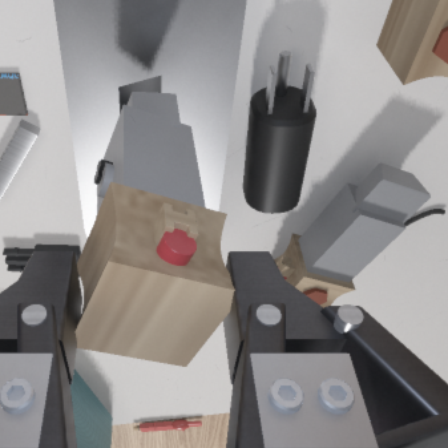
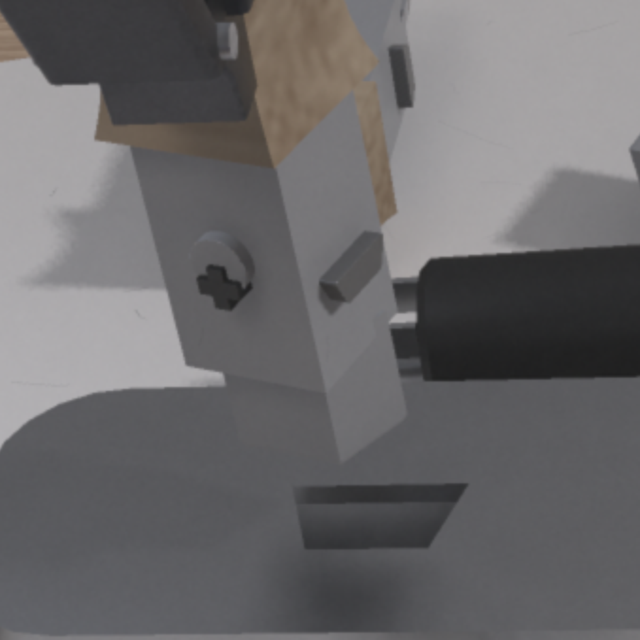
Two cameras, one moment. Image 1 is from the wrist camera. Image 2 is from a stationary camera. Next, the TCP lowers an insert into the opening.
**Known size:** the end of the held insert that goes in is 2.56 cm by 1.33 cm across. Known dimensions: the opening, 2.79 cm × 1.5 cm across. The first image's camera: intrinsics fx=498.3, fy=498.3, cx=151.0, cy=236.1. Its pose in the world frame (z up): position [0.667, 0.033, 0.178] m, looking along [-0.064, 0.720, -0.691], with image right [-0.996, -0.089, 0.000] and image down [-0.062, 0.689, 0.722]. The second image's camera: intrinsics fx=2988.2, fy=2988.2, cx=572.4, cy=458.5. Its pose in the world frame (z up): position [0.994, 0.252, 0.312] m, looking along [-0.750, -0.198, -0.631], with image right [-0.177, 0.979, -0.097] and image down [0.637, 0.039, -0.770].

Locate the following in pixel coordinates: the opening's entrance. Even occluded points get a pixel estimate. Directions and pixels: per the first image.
[140, 110]
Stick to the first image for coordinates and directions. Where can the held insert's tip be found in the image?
[142, 119]
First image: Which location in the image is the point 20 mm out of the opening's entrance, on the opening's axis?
[139, 143]
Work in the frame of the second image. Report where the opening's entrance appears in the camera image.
[373, 516]
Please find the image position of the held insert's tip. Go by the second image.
[313, 430]
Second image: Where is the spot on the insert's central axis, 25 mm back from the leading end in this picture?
[281, 292]
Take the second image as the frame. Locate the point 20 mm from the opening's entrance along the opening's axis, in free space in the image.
[354, 414]
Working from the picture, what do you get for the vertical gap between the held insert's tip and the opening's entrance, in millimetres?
16.3 mm
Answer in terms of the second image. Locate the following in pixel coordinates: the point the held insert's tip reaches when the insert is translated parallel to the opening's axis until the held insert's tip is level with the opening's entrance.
[329, 513]
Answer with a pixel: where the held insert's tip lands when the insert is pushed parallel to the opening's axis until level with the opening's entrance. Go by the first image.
[142, 93]
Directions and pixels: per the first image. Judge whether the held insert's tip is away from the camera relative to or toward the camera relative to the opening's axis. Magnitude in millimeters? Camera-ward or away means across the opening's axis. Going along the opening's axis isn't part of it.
toward, 7.0 mm
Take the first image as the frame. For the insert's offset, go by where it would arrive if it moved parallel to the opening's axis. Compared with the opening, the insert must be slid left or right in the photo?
Left
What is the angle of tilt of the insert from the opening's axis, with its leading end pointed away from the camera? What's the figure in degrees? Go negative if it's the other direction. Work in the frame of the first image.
2
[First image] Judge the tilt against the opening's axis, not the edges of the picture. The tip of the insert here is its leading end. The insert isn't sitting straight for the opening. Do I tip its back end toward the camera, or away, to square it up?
Away
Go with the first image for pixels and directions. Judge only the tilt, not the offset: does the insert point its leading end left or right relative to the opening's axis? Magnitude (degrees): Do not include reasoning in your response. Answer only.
left, 2°
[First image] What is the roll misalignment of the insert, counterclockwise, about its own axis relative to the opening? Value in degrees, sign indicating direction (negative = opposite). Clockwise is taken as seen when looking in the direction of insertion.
-21
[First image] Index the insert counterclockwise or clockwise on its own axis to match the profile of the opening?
counterclockwise
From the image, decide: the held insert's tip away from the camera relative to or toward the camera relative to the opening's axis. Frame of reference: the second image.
away
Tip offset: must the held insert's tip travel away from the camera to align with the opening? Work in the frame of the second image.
no
